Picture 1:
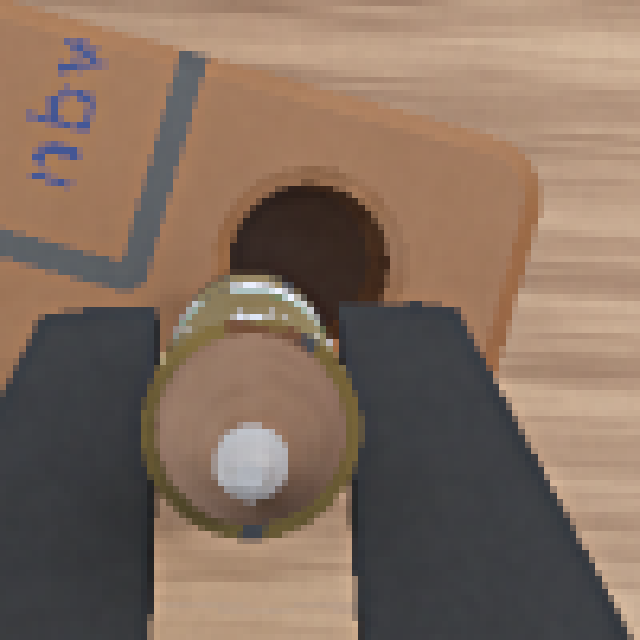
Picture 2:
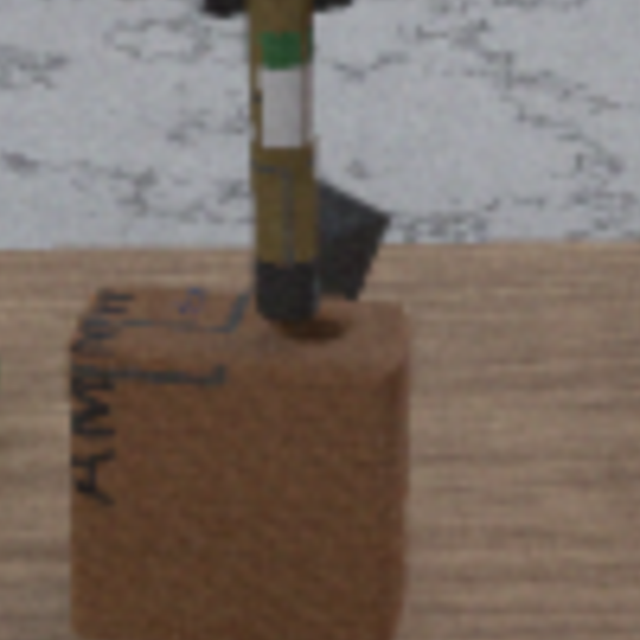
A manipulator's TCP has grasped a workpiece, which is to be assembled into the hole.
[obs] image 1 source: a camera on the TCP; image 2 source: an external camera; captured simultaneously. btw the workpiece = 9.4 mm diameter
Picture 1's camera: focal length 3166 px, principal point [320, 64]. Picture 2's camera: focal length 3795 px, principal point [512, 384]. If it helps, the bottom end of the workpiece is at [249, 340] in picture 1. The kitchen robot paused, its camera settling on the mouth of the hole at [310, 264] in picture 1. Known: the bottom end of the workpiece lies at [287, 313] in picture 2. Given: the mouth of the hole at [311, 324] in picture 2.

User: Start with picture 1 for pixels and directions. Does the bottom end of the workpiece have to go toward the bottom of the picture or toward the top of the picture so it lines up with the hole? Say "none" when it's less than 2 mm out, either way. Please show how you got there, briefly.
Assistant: Leading end at [249, 340], hole at [310, 264]
Gap along the axis ≈ 3.9 mm
Pushed straight in, it lands at [246, 338]
Its miss has a component of 74.1 px toward the bottom of the picture
Scale that way ≈ 14.82 px/mm
Offset = 74.1 / 14.82 = 5.0 mm
So: Up

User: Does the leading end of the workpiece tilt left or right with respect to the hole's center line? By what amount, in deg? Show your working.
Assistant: Leading end at [249, 340]
50 mm back along its center line: [250, 389]
If it were straight, that would be at [289, 377]
The difference has a component of 39.7 px left
At about 19.75 px/mm, that's 39.7 / 19.75 = 2.0 mm
Its rear end leans asin(2.0 / 50) = 2° that way, so its leading end points right
So: Right, 2°

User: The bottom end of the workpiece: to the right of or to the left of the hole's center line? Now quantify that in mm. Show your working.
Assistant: Leading end at [249, 340], hole at [310, 264]
Gap along the axis ≈ 3.9 mm
Pushed straight in, it lands at [246, 338]
Its miss has a component of 63.4 px left
Scale that way ≈ 14.76 px/mm
Offset = 63.4 / 14.76 = 4.3 mm
So: Left, 4.3 mm
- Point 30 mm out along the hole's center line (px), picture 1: [341, 271]
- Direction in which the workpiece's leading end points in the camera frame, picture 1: [-0.02, 0.04, 1.00]
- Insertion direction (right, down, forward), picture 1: [-0.06, 0.05, 1.00]
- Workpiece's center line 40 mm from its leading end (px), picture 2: [280, 55]
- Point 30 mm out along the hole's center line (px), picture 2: [314, 133]
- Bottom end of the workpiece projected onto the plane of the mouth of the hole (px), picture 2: [286, 338]

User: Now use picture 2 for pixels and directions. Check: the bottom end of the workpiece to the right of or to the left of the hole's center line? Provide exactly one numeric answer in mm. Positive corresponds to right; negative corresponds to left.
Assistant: -3.6

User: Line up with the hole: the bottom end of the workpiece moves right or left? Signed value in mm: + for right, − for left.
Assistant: 3.6
